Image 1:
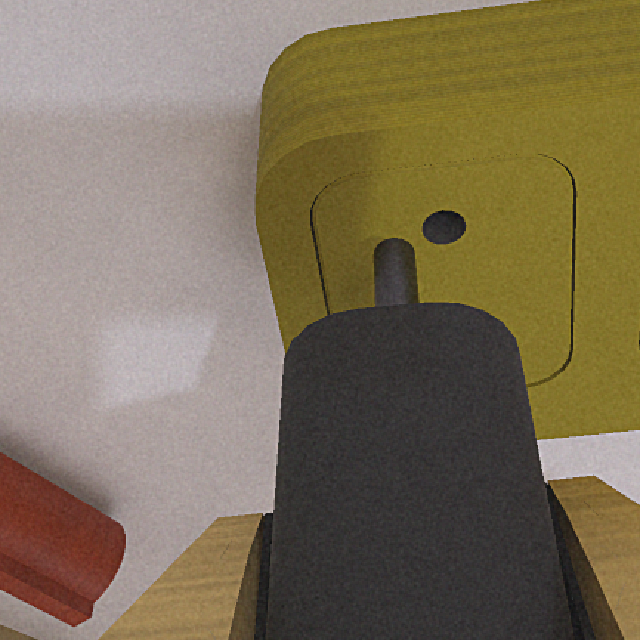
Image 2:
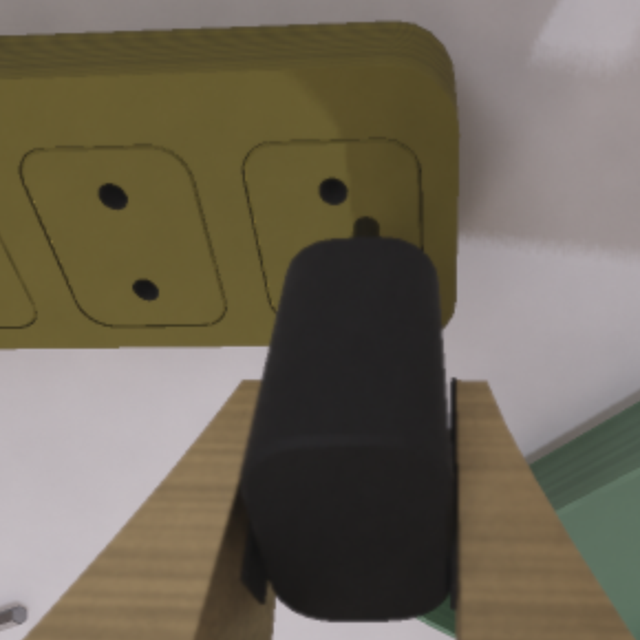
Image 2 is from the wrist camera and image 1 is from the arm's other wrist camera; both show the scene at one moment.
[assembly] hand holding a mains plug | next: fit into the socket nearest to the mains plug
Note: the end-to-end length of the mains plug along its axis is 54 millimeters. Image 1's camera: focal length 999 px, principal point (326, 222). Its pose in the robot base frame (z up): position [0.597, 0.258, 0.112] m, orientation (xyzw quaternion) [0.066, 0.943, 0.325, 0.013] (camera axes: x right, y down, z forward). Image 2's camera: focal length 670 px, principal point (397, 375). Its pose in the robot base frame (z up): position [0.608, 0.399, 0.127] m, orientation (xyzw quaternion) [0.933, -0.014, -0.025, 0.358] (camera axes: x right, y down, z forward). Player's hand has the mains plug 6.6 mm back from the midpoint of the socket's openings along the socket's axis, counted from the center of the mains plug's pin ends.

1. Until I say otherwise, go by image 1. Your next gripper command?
Move the mains plug 6 mm to the right and 3 mm away from the viewer. Then guide it straight in.
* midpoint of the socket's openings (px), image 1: (448, 290)
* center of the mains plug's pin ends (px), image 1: (401, 316)
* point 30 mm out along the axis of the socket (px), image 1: (485, 503)
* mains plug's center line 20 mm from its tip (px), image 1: (411, 461)
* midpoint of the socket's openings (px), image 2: (339, 241)
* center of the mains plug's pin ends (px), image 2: (370, 276)
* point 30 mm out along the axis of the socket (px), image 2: (317, 351)
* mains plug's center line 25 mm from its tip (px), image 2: (364, 374)
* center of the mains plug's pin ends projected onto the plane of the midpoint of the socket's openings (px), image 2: (373, 255)
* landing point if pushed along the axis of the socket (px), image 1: (397, 277)

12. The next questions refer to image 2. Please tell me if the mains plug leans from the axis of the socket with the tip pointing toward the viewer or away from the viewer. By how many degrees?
0 degrees
